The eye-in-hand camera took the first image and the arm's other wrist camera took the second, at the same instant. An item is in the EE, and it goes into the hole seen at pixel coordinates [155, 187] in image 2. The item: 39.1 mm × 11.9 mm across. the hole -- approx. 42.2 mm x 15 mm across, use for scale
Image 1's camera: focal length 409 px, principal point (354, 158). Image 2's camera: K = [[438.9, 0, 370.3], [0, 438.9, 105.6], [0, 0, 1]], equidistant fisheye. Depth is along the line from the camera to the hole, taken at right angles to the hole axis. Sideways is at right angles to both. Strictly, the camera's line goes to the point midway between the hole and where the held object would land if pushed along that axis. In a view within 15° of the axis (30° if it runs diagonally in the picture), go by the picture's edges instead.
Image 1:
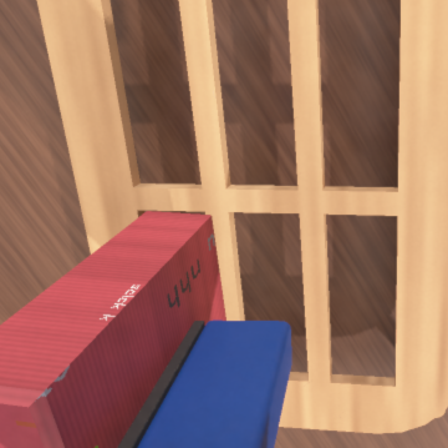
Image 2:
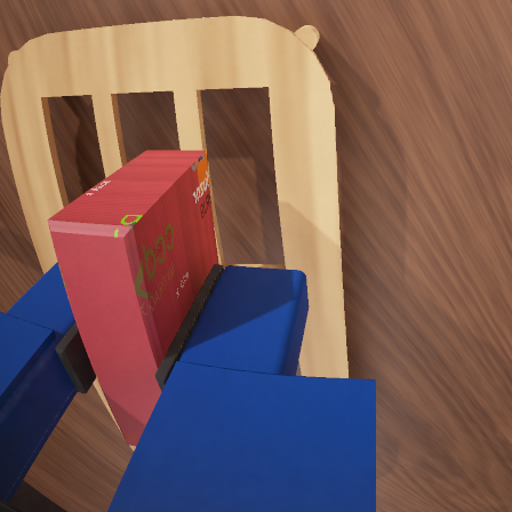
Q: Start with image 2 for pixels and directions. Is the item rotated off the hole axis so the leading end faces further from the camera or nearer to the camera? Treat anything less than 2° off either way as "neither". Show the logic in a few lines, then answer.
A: If it were straight, the item would be seen about 37° from end-on
It's seen about 31° from end-on
Its back end leans 37 - 31 = 6° nearer to the camera, so its leading end points further from the camera
Answer: Further

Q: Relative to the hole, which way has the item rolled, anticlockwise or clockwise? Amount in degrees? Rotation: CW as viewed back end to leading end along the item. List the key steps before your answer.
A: Across its leading end, its midline runs from (166, 243) to (213, 245)
Matched to the hole, that would run from (166, 244) to (213, 244)
So it's rolled about 1° clockwise
Answer: 1° clockwise

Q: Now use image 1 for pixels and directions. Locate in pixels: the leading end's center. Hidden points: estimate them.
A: (197, 301)

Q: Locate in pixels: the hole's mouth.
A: (270, 301)

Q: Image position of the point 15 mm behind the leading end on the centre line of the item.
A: (151, 365)

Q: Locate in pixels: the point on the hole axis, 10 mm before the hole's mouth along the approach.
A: (256, 332)

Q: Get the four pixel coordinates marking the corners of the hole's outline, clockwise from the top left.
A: (228, 212), (299, 213), (308, 381), (246, 377)

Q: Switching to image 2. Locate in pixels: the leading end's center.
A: (189, 244)

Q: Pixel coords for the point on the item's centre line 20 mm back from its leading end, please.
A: (157, 298)

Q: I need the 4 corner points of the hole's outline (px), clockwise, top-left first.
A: (110, 93), (173, 90), (202, 269), (145, 265)

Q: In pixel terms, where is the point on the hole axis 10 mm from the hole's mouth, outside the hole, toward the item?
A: (137, 206)

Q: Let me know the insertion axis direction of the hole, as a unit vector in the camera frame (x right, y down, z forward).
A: [-0.07, -0.23, 0.97]

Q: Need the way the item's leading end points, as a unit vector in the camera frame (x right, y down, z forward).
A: [-0.12, -0.15, 0.98]

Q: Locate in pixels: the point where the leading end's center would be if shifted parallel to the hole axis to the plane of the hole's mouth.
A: (204, 218)

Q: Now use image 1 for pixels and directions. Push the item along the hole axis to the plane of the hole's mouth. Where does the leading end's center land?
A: (221, 269)
